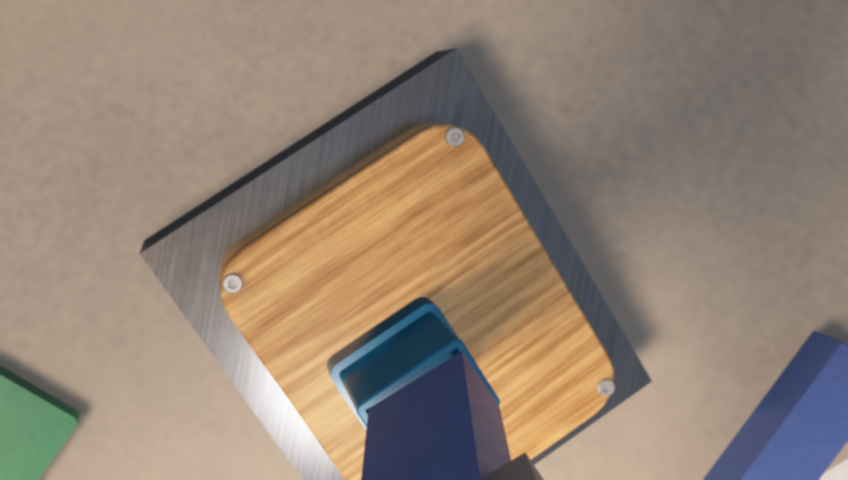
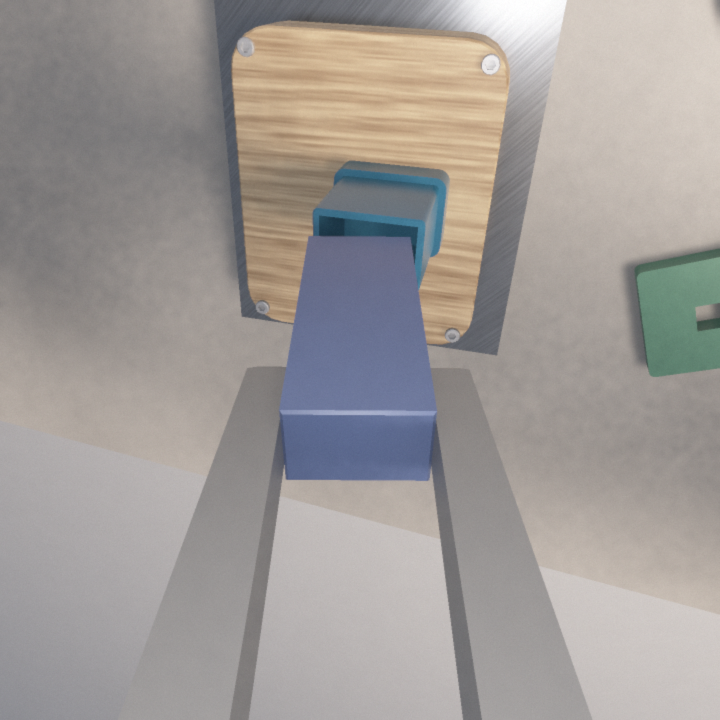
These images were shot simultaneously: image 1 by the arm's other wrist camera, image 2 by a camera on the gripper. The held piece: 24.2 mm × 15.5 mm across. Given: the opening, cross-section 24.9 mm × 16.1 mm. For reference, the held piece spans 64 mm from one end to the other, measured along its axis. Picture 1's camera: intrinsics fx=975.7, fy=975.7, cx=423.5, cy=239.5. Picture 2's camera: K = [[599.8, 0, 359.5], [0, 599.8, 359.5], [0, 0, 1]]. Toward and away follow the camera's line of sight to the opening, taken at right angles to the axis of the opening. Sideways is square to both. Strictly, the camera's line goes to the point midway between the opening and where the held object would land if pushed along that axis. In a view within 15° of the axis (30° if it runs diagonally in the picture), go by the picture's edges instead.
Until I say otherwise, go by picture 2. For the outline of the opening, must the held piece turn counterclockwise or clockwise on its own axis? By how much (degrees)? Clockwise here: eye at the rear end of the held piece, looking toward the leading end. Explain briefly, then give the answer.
Across its leading end, its midline runs from (312, 264) to (406, 265)
Matched to the opening, that would run from (312, 263) to (406, 266)
So it's rolled about 1° counterclockwise
=> 1° clockwise
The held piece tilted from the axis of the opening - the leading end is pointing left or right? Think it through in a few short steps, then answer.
Leading end at (359, 264)
50 mm back along its center line: (358, 393)
If it were straight, that would be at (295, 379)
The difference has a component of 61.6 px right
At about 5.58 px/mm, that's 61.6 / 5.58 = 11.0 mm
Its rear end leans asin(11.0 / 50) = 13° that way, so its leading end points left
=> Left
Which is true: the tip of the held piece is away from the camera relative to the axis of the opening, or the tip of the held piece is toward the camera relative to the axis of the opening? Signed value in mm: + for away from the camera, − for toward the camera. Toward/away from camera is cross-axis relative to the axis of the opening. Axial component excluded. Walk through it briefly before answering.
Picture 2: leading end at (359, 264), opening at (366, 251)
Picture 1: leading end at (434, 406), opening at (429, 406)
Let g be the gap along the axis, d the offset away from picture 2's camera, and s the offset to the right in picture 2
s ≈ 0.0 mm
In picture 2 it looks 3.6 mm out along the axis: 0.44 g + 0.9 d = 3.6
In picture 1 it looks 0.5 mm out along the axis: 0.39 g - 0.82 d - 0.42 s = 0.5
Solving: g = 4.8 mm, d = 1.7 mm
=> 1.7
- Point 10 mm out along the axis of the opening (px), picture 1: (440, 421)
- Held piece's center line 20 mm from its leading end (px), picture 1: (436, 447)
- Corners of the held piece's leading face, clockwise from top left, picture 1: (371, 407), (461, 353), (496, 405), (407, 458)
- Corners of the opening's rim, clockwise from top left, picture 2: (318, 215), (418, 227), (412, 287), (319, 274)
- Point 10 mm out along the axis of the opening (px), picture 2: (357, 268)
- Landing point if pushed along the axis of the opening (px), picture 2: (363, 257)
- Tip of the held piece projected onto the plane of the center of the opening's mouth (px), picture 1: (429, 399)
